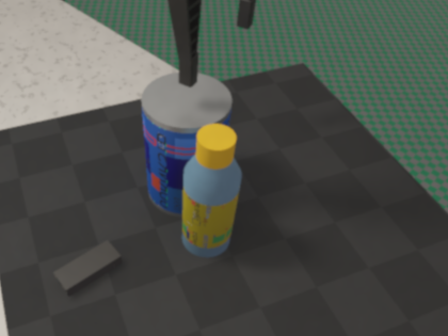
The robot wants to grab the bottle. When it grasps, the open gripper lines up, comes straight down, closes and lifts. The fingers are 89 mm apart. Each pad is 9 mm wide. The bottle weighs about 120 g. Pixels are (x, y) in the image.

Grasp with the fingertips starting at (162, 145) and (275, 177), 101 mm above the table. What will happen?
It's held firmly, and lifts cleanly.
